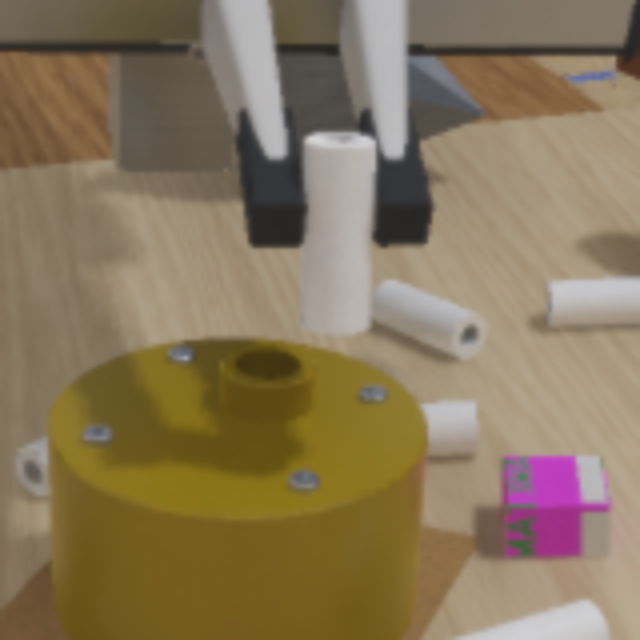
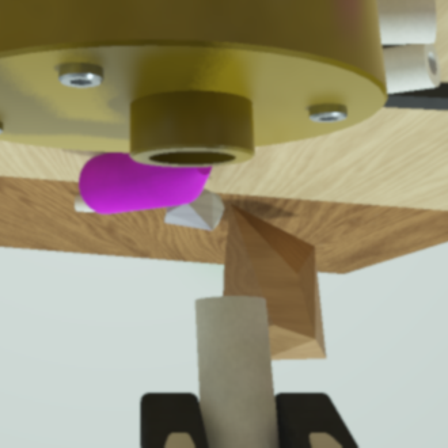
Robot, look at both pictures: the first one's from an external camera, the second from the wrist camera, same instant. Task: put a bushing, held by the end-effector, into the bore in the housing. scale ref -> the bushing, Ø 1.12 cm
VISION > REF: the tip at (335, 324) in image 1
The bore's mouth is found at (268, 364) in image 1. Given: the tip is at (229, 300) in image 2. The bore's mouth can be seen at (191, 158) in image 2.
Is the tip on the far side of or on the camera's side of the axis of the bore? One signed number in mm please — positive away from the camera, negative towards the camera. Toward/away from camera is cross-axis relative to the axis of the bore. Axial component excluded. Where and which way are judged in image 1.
-22.4

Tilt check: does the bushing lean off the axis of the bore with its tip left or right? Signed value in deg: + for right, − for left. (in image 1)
1

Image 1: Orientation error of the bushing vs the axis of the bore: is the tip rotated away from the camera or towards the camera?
towards

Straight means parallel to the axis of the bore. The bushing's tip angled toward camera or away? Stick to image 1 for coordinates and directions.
toward
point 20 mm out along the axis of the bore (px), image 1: (270, 259)
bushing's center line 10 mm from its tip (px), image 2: (234, 370)
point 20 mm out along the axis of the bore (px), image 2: (196, 318)
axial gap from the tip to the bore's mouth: 18.7 mm
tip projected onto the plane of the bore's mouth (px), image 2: (225, 181)
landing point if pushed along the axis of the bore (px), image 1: (331, 426)
